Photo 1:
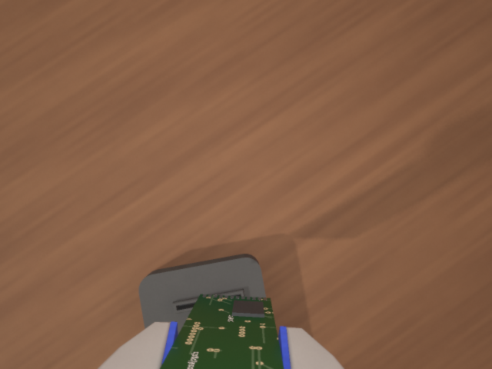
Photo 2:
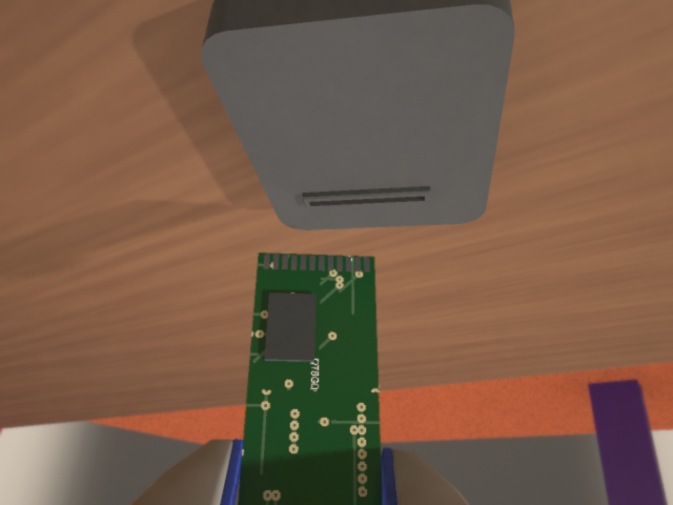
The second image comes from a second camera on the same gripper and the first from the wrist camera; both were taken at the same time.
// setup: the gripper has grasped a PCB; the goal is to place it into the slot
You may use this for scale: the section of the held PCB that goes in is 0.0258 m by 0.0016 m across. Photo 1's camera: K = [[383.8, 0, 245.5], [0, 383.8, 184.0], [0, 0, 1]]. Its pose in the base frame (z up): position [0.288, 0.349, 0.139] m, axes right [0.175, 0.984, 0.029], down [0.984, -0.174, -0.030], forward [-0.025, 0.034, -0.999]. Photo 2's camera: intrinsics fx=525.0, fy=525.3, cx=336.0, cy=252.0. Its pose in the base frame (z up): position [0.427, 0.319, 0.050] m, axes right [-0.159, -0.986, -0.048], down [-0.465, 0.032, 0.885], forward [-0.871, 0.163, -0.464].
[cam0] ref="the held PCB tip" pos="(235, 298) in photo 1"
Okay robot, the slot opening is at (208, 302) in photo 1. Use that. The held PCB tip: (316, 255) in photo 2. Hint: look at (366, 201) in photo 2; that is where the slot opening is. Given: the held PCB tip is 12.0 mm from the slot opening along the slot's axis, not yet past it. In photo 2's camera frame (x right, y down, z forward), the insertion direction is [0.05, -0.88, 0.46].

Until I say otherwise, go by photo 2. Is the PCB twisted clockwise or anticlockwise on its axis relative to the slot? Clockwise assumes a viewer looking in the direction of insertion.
Clockwise
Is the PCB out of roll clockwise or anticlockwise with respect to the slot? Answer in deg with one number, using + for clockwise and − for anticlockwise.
13.0
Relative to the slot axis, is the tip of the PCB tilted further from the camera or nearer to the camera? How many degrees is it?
Nearer, 0.5°
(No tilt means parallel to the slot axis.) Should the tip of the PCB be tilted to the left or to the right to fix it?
The tip should be tilted to the right.
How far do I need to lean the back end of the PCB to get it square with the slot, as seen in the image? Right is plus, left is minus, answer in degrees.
-2.5°
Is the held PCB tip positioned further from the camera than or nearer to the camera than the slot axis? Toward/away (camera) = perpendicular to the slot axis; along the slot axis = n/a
Further
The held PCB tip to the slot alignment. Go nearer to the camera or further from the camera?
Nearer
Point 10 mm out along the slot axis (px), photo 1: (207, 309)
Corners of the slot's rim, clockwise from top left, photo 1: (175, 305), (240, 293), (241, 298), (176, 310)
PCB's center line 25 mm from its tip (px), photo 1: (231, 319)
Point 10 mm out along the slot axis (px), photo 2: (365, 240)
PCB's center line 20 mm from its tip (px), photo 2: (314, 342)
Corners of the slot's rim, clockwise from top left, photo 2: (308, 201), (424, 196), (424, 200), (310, 206)
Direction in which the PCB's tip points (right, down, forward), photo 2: [0.00, -0.89, 0.46]
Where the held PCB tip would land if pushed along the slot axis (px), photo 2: (320, 210)
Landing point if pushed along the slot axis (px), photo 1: (235, 290)
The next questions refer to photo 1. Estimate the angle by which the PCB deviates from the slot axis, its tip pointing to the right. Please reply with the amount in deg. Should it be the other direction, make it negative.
2.5
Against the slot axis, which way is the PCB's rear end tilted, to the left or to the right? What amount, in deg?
Left, 2.5°
